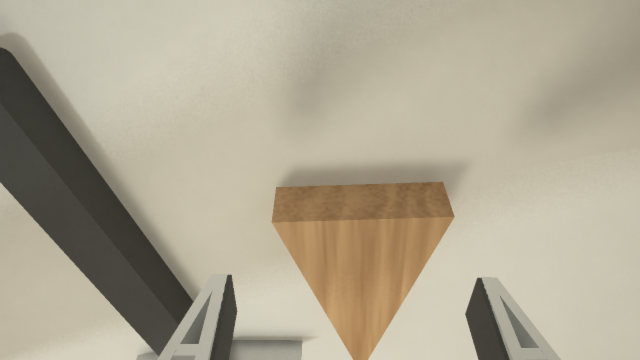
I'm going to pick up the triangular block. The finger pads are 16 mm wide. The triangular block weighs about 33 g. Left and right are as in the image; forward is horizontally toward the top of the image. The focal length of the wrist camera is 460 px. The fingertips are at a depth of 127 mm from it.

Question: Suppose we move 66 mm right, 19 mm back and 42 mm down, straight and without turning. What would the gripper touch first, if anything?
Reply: The triangular block

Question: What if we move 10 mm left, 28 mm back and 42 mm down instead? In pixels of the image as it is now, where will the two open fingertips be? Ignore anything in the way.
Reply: [232, 251] and [401, 253]
